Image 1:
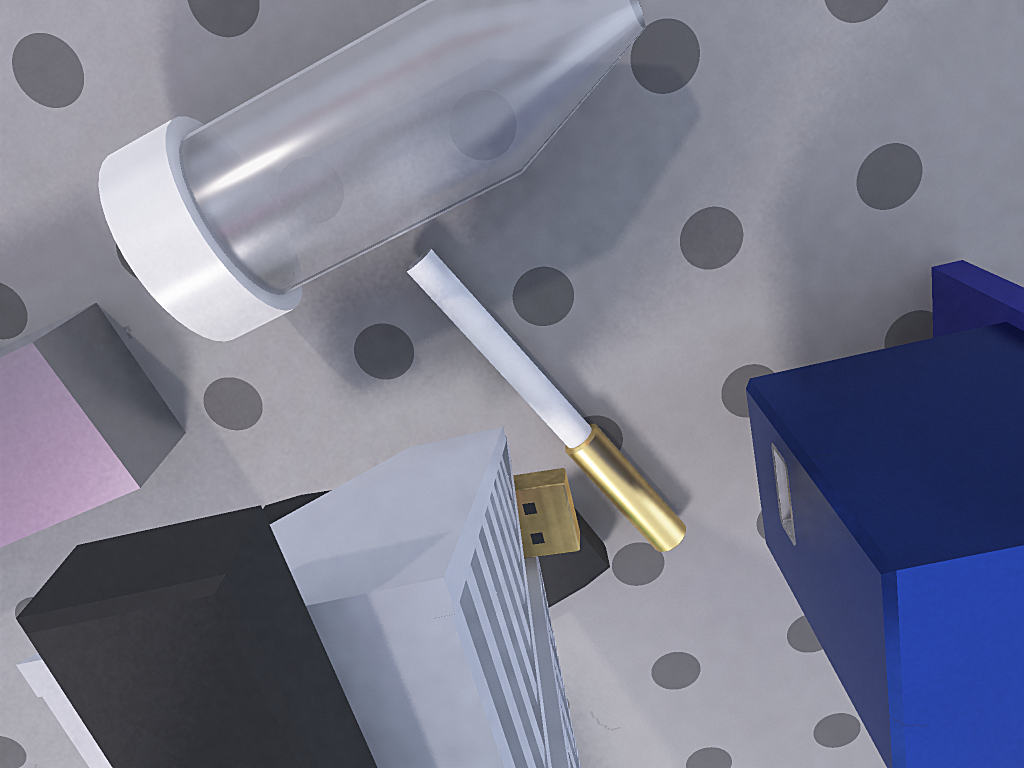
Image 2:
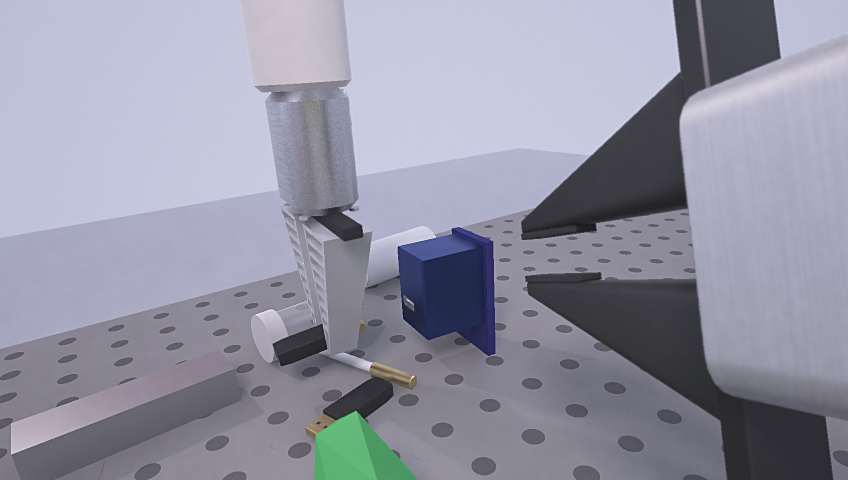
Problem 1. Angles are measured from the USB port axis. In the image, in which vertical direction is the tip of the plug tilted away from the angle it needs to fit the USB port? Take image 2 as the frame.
Up
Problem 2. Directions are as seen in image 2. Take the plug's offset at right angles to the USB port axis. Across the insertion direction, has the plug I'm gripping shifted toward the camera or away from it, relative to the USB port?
It has shifted away from the camera.
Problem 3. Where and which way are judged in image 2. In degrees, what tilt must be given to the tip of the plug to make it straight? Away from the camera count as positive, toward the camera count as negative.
+3°
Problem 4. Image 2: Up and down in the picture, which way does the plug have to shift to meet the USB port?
Up
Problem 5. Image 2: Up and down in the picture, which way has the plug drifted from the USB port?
Down
